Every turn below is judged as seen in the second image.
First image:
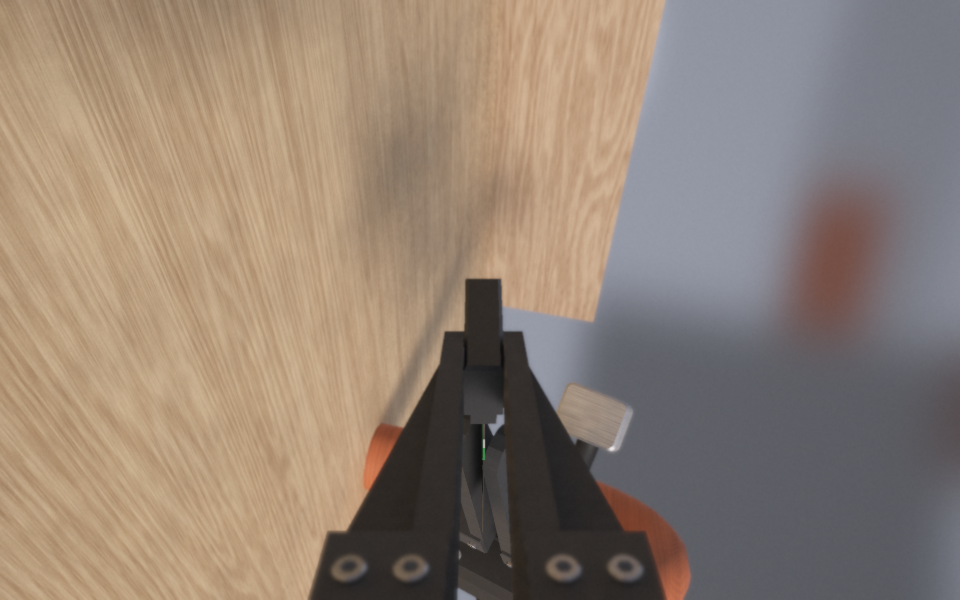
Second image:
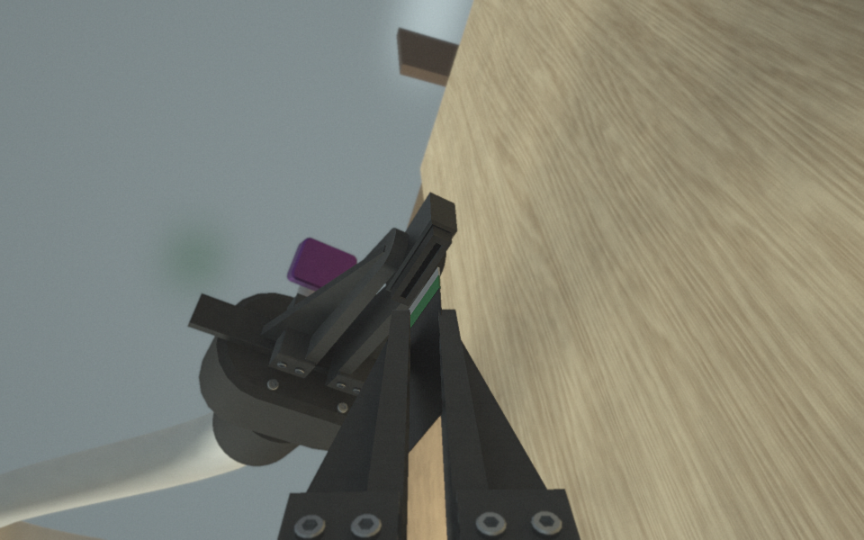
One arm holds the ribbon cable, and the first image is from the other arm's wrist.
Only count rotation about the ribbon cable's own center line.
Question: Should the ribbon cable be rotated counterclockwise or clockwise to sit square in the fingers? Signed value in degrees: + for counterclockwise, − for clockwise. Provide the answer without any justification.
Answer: 29
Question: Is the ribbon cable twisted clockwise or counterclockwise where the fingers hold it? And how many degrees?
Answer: 29° clockwise
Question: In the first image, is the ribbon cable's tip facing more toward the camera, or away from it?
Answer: Toward
